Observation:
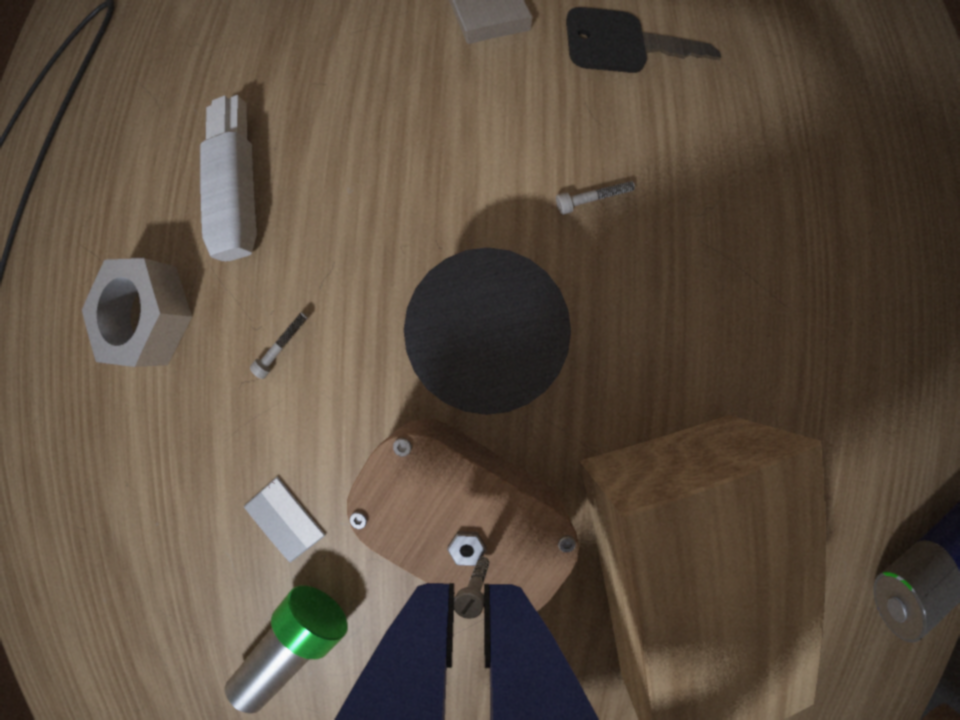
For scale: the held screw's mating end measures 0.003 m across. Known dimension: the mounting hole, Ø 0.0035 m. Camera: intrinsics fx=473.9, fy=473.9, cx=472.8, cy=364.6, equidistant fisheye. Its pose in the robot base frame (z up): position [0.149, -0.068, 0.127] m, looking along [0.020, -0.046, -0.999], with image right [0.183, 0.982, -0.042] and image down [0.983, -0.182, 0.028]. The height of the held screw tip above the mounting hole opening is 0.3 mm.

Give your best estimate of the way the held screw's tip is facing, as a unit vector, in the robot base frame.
[0.06, 0.10, -0.99]

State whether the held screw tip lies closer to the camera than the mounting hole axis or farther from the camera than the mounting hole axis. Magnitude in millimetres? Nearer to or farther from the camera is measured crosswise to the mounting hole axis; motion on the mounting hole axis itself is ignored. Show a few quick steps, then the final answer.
Tip at (483, 562), mounting hole at (466, 551)
Gap along the axis ≈ 0.3 mm
Pushed straight in, it lands at (483, 561)
Its miss has a component of 9.0 px farther from the camera
Scale that way ≈ 3.87 px/mm
Offset = 9.0 / 3.87 = 2.3 mm
So: farther, 2.3 mm

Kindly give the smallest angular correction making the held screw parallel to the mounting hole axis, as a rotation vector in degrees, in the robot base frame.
[-6, 4, 0]

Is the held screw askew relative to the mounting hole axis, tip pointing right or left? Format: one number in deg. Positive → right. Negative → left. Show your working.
Tip at (483, 562)
20 mm back along its center line: (469, 600)
If it were straight, that would be at (480, 605)
The difference has a component of 11.5 px left
At about 5.28 px/mm, that's 11.5 / 5.28 = 2.2 mm
Its rear end leans asin(2.2 / 20) = 6° that way, so its tip points right
So: 6

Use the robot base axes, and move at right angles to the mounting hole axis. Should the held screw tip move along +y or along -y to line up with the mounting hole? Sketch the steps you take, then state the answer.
Move right ≈ -4.0 mm, along [0.26, 0.96, 0.00]
Move farther from the camera ≈ -2.3 mm, along [0.96, -0.26, 0.00]
y: -4.0 × 0.96 + -2.3 × -0.26 = -3.2 mm
So: -y

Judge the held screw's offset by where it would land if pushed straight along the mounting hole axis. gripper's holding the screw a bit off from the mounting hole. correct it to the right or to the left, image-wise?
to the left

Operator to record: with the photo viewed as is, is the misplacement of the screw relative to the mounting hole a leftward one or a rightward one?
Rightward

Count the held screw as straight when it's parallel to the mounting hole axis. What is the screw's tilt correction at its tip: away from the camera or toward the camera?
The tip needs 2° toward the camera.
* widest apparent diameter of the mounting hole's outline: 15 px
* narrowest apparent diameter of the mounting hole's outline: 13 px
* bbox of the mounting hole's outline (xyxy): [459, 544, 474, 557]
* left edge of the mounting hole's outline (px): (459, 550)
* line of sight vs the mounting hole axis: 24 degrees
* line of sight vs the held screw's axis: 24 degrees
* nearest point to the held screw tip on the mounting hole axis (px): (466, 551)
